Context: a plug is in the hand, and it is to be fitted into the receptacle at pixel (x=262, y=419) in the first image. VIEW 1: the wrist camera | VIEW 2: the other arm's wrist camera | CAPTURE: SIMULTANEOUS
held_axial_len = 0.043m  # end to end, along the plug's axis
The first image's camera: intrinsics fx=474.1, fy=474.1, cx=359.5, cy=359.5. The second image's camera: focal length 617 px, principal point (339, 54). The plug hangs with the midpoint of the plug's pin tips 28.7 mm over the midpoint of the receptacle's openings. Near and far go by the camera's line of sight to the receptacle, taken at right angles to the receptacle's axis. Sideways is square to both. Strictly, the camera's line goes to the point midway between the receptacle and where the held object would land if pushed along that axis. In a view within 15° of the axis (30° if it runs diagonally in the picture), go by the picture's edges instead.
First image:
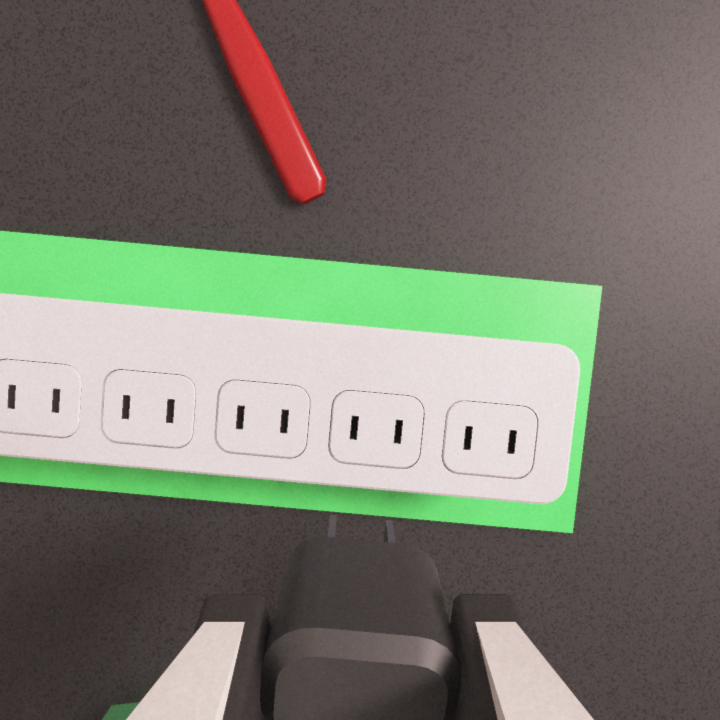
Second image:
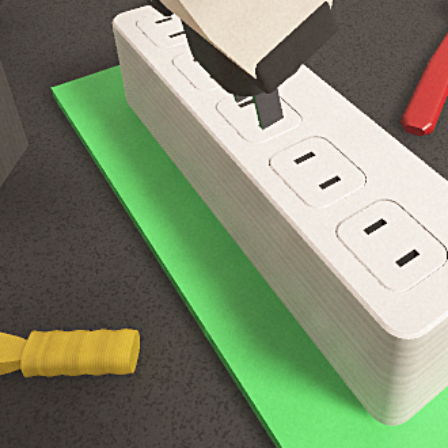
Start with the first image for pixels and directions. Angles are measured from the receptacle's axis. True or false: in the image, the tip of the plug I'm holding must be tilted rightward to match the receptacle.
True

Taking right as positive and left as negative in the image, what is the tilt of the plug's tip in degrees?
-4°

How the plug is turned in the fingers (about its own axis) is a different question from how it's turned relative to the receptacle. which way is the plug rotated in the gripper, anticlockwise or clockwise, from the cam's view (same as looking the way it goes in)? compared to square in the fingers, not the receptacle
clockwise

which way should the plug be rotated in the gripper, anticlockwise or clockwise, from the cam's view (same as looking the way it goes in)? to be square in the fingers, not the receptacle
anticlockwise

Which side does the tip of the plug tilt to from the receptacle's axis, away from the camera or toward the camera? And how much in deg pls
toward, 9°

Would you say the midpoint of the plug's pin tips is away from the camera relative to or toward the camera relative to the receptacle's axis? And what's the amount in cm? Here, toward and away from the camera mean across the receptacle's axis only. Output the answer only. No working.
away, 0.79 cm

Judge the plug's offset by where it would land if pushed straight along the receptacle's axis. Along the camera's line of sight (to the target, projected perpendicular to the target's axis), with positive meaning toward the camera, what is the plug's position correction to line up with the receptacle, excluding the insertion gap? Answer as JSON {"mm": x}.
{"mm": 7.9}

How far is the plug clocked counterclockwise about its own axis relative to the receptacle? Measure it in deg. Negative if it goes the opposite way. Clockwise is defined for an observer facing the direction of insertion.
-1

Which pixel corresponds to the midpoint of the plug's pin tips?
(360, 528)

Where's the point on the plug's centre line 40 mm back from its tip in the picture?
(360, 686)

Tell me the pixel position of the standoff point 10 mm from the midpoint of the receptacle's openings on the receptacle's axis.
(254, 426)

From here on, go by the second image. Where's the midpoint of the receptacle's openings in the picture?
(258, 112)

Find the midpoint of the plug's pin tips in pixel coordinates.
(259, 109)

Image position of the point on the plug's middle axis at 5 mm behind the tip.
(255, 96)

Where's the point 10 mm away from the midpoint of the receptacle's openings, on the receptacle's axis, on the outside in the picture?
(257, 88)

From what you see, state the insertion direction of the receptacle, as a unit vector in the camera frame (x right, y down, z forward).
[-0.04, 0.83, 0.55]

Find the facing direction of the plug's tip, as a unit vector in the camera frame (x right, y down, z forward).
[0.08, 0.76, 0.65]

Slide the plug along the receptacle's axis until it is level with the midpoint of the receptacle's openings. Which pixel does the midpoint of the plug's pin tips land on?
(261, 188)

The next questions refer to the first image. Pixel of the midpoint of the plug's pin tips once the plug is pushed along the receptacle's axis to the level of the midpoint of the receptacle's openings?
(360, 487)

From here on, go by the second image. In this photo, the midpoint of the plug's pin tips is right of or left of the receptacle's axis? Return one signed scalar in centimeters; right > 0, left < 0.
0.02
